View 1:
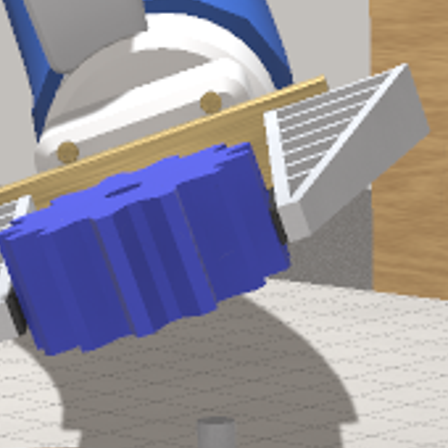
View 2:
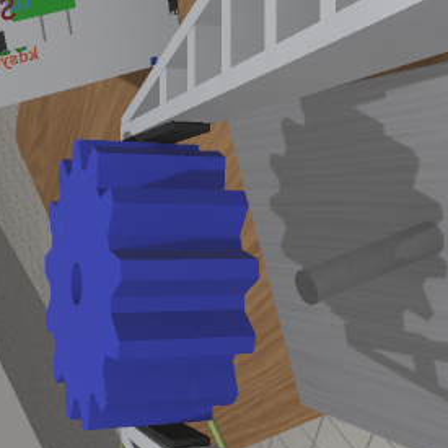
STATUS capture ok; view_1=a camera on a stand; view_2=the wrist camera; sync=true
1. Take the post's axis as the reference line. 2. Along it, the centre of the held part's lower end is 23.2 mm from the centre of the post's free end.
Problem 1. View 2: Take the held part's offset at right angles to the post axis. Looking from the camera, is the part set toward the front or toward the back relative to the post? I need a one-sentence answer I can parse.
It is set toward the front.

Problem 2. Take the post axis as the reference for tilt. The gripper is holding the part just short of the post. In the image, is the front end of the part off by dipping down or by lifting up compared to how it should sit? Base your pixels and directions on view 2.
down

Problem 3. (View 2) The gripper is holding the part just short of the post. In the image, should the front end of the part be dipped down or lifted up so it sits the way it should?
up
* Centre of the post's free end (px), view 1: x=215, y=420
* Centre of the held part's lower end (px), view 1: x=165, y=304
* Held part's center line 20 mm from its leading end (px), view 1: x=130, y=208
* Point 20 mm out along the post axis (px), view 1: x=213, y=319
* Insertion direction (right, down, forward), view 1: [0.01, 0.98, 0.22]
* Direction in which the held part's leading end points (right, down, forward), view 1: [0.32, 0.91, 0.25]
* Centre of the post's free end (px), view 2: x=306, y=287
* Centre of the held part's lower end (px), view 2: x=195, y=281
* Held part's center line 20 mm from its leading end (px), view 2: x=95, y=283
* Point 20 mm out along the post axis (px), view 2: x=222, y=321
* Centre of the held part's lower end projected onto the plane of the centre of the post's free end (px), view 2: x=294, y=244
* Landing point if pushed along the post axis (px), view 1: x=168, y=421
